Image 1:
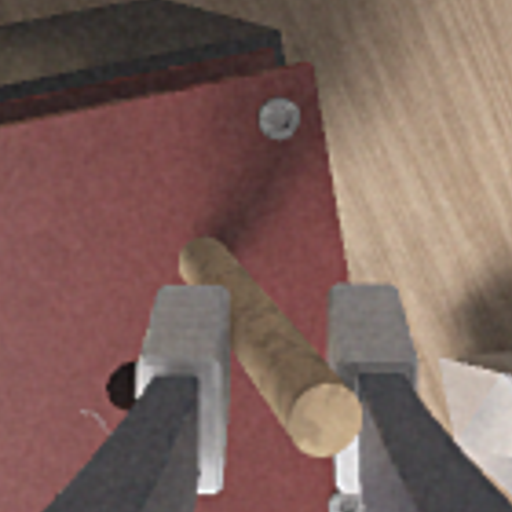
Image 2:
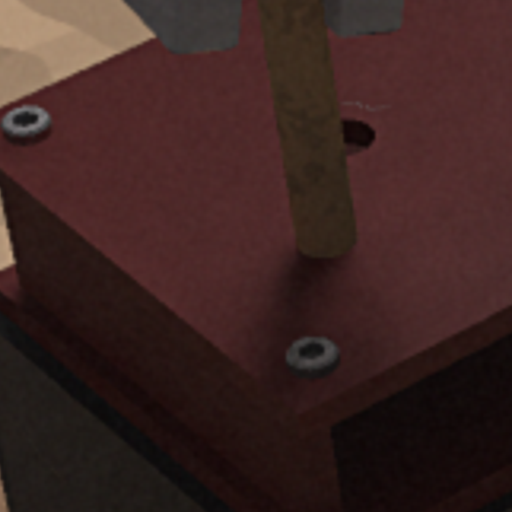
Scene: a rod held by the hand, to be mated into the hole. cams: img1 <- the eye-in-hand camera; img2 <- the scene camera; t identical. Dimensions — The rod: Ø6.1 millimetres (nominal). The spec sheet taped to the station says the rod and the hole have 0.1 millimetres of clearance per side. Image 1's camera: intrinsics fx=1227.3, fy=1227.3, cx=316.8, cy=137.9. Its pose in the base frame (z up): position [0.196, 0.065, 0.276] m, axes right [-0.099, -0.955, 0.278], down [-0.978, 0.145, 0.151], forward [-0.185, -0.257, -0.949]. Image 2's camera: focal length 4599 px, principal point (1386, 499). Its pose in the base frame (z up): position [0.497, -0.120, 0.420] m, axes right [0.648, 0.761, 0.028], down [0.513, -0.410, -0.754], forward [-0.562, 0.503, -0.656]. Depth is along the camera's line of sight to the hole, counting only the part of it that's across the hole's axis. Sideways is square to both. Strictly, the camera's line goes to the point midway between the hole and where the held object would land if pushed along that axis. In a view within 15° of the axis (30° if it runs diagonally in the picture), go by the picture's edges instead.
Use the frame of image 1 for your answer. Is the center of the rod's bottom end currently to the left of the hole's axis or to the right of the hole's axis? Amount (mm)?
Right, 14.4 mm
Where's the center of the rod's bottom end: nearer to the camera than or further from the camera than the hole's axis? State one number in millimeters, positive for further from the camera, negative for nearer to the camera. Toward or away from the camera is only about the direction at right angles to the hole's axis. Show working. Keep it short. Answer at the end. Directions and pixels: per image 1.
Image 1: tip at (203, 261), hole at (133, 386)
Image 2: tip at (326, 239), hole at (344, 137)
Let g be the gap along the axis, d the offset away from image 1's camera, and s the offset to the right in image 1
s ≈ 14.4 mm
In image 1 it looks -10.4 mm out along the axis: 0.37 g + 0.92 d - 0.12 s = -10.4
In image 2 it looks -9.8 mm out along the axis: 0.81 g + 0.41 d - 0.42 s = -9.8
Solving: g = 0.2 mm, d = -9.5 mm
=> -9.5
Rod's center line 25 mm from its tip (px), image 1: (250, 322)
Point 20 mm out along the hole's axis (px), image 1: (159, 452)
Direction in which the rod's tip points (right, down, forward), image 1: [-0.28, -0.15, 0.95]
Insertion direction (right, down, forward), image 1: [-0.28, -0.15, 0.95]
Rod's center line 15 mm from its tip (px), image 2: (308, 117)
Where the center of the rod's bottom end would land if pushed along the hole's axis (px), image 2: (327, 240)
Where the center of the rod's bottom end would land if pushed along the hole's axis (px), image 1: (203, 261)
